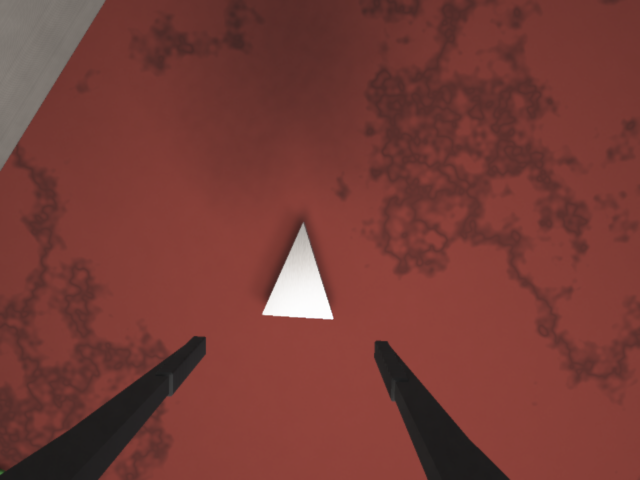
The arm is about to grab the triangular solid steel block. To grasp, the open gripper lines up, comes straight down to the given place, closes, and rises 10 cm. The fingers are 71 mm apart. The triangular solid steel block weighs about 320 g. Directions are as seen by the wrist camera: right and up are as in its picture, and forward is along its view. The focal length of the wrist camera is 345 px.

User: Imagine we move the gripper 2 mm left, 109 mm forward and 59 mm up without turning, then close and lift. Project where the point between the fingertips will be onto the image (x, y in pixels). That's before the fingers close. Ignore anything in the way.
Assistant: (300, 222)

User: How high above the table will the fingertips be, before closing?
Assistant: 14 mm

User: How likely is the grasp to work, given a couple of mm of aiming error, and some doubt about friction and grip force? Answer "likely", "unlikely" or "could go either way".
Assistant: could go either way

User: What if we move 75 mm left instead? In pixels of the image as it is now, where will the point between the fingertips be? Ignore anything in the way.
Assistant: (112, 347)

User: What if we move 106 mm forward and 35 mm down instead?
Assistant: (302, 350)
